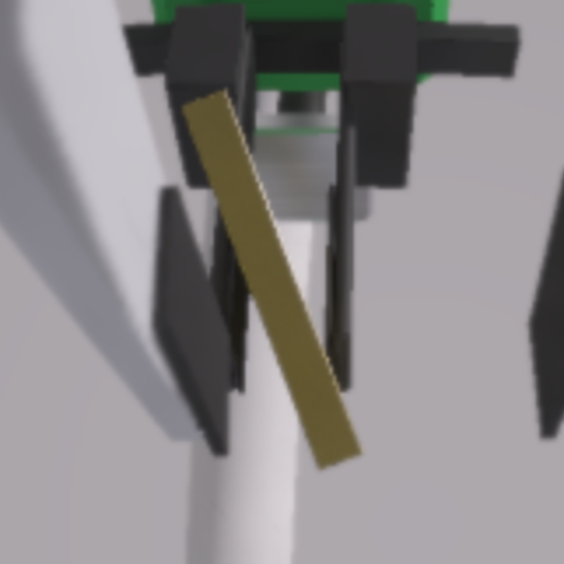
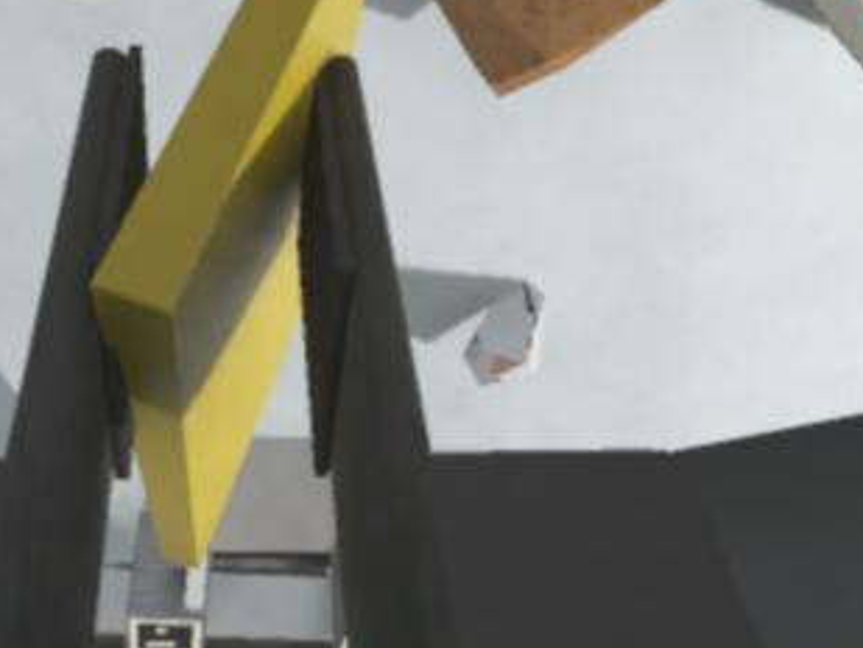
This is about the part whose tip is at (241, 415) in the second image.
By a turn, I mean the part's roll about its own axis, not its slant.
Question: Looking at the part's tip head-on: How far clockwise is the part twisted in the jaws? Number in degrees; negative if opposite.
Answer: -21
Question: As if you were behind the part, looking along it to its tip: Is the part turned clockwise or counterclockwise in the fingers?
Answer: clockwise
